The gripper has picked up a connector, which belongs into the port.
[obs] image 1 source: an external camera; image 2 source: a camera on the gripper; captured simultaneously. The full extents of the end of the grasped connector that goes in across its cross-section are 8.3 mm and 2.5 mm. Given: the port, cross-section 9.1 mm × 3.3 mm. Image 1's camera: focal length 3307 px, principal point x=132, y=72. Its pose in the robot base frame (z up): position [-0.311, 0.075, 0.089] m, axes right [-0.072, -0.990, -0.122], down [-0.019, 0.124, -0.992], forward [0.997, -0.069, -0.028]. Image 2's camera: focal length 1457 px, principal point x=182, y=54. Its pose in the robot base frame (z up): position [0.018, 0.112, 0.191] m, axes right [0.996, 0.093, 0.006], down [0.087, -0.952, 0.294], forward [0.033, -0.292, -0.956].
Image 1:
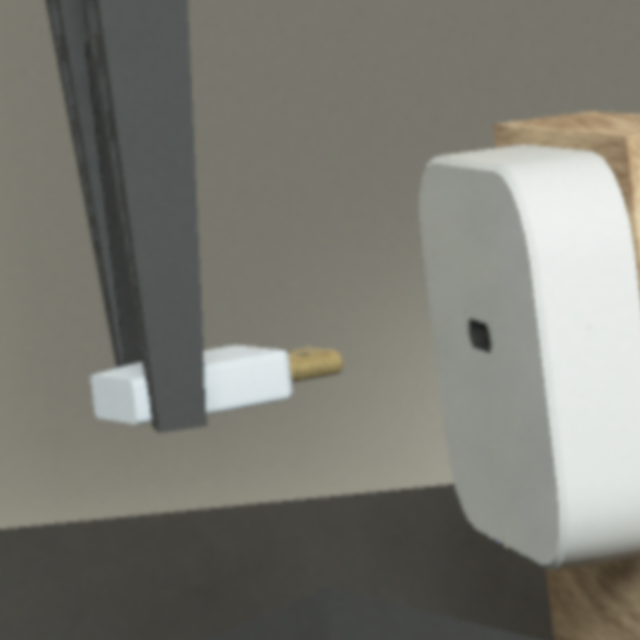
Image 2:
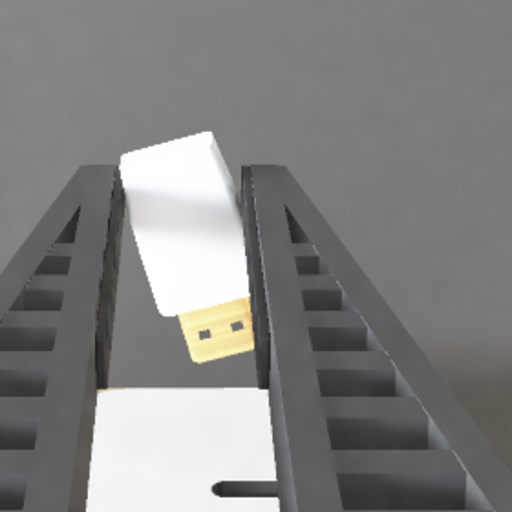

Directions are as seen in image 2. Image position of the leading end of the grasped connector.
x=228, y=351

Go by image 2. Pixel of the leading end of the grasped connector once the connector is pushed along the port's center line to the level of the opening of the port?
x=227, y=489

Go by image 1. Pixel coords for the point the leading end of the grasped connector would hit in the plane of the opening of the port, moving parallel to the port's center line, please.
x=486, y=337

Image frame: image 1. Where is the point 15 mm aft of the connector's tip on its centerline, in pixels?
x=197, y=383

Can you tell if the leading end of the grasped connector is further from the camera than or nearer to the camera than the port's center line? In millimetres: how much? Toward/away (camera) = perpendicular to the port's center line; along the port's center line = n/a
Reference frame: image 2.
nearer, 0.2 mm

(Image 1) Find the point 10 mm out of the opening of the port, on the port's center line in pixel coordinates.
x=388, y=348

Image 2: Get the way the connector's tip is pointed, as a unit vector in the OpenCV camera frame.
[0.28, 0.92, 0.28]

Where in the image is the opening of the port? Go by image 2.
x=250, y=489

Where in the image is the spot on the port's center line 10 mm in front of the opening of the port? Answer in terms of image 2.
x=252, y=411

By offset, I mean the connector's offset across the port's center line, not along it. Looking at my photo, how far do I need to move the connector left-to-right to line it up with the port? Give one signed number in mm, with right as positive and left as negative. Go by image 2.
+2.7 mm

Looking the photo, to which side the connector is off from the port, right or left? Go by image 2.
Left

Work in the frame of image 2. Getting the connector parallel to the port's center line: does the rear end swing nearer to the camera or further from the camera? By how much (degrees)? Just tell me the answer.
further, 0.8 degrees

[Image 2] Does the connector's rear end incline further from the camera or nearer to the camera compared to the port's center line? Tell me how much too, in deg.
nearer, 0.8 degrees

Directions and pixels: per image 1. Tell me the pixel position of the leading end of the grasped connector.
x=324, y=360

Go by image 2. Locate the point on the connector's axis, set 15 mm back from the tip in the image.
x=191, y=230

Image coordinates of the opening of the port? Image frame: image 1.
x=479, y=335

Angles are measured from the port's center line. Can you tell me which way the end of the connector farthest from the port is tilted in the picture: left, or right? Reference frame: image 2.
Left

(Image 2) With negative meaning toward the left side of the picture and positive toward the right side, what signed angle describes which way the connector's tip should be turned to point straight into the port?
-16.1°
